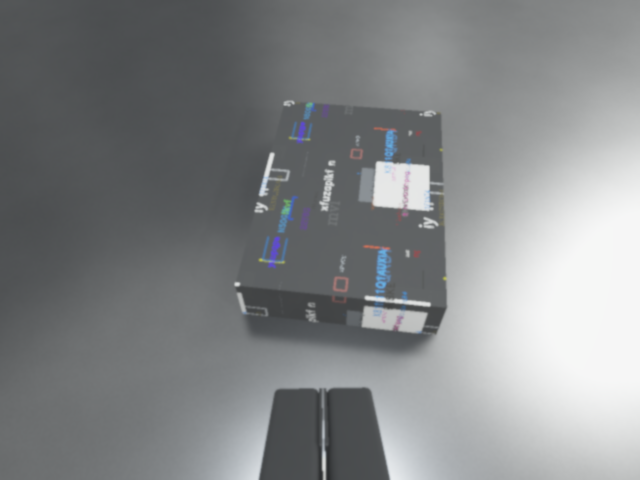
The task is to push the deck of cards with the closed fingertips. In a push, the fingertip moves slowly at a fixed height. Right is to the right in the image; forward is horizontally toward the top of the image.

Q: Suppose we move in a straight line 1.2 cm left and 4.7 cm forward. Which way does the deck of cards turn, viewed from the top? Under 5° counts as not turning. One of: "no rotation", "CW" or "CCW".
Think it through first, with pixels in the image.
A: The push goes from [323, 422] to [284, 266].
In the image, it goes mostly up.
The center of mass is at [351, 203]. Projected to the push's height, it's at [351, 196].
The push's line passes left of the center of mass.
Pushing up, left of the center of mass, turns it clockwise.
Answer: CW

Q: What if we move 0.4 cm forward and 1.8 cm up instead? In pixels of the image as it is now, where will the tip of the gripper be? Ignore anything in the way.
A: [322, 382]
